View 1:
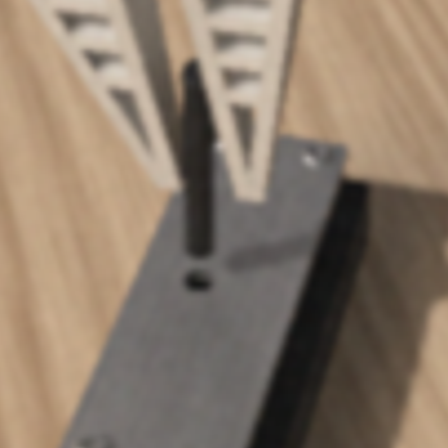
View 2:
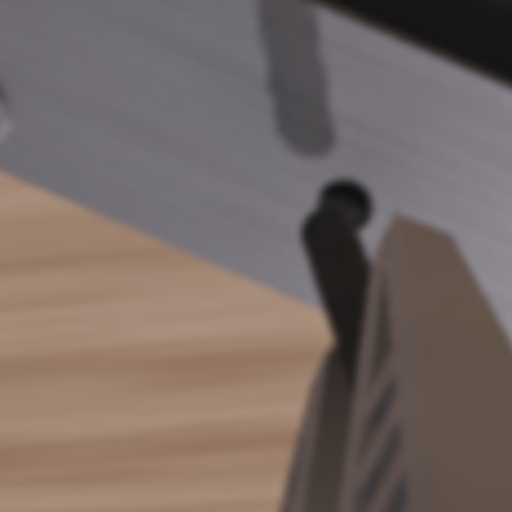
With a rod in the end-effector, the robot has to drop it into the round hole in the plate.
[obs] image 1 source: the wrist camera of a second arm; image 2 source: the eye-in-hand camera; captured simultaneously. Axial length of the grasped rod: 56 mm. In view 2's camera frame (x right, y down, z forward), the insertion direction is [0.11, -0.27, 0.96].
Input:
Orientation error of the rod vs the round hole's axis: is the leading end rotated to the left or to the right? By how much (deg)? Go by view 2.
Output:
15° left

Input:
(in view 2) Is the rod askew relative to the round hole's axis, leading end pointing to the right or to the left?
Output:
left

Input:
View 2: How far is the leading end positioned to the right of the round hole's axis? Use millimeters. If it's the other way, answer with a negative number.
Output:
-1

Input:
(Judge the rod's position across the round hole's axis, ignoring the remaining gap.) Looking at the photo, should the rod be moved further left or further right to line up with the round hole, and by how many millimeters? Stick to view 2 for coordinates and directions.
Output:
Further right, 1 mm
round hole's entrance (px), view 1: x=199, y=280
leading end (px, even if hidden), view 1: x=199, y=248
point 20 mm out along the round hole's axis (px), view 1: x=196, y=201
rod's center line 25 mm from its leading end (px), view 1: x=199, y=176
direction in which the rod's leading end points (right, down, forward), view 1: [-0.12, 0.54, 0.83]
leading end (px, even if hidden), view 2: x=327, y=230
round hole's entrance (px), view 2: x=344, y=206
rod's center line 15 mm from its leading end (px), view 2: x=349, y=291
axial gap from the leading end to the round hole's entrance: 7 mm
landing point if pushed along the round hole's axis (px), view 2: x=337, y=202
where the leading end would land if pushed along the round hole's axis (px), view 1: x=200, y=277
